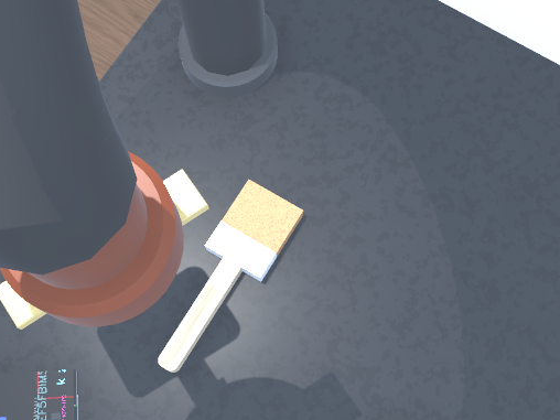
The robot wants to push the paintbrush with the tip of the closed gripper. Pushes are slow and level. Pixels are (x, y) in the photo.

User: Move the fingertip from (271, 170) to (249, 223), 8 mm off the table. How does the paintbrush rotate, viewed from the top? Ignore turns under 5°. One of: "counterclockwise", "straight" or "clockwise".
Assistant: straight
